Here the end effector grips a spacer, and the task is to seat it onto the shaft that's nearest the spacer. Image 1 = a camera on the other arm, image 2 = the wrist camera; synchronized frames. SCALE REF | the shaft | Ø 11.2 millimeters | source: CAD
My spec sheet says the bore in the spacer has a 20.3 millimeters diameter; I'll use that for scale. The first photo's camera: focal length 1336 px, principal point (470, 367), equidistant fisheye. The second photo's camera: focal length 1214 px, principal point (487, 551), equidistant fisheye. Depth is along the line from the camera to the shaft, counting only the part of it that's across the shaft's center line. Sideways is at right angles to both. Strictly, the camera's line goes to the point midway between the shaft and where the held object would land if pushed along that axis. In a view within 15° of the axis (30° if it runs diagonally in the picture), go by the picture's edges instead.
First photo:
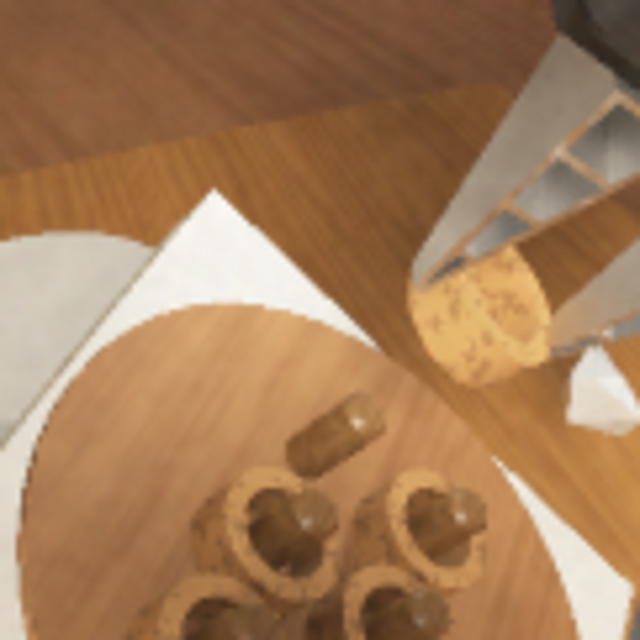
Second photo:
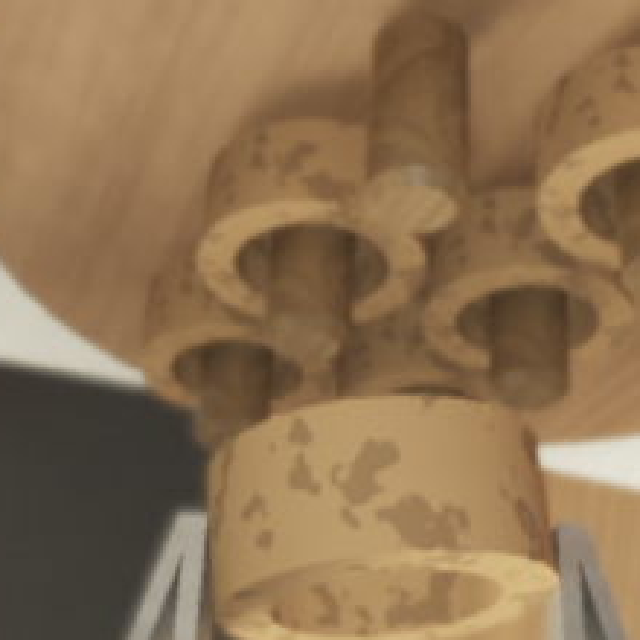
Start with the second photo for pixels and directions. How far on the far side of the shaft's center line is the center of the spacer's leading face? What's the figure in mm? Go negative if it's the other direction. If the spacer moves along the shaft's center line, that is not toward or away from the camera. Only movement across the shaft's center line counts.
-3.6
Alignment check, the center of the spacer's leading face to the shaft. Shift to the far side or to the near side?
Far side
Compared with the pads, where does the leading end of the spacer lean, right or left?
Left
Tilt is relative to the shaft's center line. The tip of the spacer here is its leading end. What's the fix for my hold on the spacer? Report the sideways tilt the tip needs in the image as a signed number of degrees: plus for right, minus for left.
7°
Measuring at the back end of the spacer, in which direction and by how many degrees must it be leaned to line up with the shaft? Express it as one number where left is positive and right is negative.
+7°
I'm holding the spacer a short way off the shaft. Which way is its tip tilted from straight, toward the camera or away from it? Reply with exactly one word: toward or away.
toward
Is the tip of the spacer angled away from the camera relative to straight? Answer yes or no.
no
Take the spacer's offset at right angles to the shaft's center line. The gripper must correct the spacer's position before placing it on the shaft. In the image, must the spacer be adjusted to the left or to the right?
To the right
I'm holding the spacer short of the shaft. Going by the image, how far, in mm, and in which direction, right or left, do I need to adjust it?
3.5 mm, right
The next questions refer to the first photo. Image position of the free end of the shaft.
(370, 411)
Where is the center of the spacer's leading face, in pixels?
(455, 322)
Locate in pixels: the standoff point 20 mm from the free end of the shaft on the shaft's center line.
(433, 368)
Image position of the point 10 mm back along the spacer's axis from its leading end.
(494, 301)
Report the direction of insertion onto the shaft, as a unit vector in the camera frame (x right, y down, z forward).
[-0.68, 0.47, 0.56]
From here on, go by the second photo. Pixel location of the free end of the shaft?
(416, 210)
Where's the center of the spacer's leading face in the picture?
(372, 465)
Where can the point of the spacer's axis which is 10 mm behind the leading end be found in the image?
(383, 572)
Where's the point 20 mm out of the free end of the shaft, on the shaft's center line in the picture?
(412, 379)
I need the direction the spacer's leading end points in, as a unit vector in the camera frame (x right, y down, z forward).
[-0.13, -0.95, 0.30]
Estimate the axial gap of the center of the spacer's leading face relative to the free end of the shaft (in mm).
30.7
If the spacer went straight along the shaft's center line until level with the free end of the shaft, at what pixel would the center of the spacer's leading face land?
(382, 188)
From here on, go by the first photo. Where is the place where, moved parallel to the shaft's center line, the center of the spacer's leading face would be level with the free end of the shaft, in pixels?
(358, 391)
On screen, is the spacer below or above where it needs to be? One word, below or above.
above
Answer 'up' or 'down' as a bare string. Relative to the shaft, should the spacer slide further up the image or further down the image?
down
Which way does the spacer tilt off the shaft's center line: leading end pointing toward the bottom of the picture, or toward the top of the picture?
Up
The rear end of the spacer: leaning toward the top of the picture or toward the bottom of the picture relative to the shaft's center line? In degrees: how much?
6° down
